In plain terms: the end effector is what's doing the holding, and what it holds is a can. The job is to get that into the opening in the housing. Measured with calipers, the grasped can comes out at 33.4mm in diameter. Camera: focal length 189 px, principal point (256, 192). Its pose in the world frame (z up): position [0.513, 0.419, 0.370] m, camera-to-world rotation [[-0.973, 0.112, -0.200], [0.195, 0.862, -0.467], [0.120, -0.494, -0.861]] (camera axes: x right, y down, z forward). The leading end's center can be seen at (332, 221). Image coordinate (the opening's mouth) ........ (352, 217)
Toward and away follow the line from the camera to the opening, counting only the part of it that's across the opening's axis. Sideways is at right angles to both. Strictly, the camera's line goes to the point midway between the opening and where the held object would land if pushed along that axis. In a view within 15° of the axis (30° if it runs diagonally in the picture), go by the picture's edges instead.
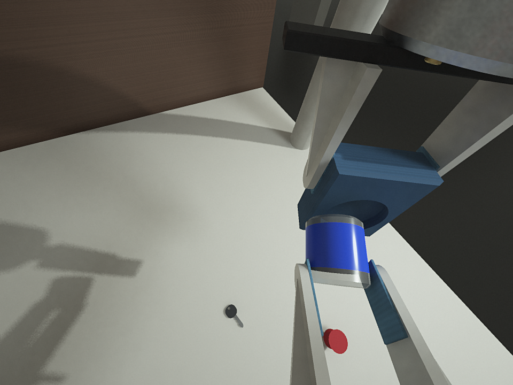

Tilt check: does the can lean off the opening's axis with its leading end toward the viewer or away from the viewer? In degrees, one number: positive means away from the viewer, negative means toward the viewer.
-10
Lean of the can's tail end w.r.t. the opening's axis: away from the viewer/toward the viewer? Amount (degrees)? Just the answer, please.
away, 10°
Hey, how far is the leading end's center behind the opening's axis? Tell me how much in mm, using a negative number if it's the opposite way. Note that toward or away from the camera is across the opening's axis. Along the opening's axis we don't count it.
-12
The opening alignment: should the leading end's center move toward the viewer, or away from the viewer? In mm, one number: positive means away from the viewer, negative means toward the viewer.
12
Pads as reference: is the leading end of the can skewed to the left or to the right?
right
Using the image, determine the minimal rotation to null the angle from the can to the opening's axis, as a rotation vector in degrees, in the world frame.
[13, -4, 2]
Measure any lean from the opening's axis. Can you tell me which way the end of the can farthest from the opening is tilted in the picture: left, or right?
Left
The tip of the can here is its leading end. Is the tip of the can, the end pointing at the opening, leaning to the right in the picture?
Yes
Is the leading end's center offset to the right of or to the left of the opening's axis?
left
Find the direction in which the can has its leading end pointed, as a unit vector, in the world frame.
[-0.29, -0.95, 0.10]
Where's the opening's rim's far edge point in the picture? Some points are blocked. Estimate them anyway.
(355, 231)
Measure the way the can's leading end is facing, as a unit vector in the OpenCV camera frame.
[0.11, -0.90, 0.42]
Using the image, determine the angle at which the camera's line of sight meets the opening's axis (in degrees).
62°
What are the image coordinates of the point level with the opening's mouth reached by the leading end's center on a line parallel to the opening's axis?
(330, 212)
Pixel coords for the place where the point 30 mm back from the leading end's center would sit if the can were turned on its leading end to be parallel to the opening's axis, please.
(343, 271)
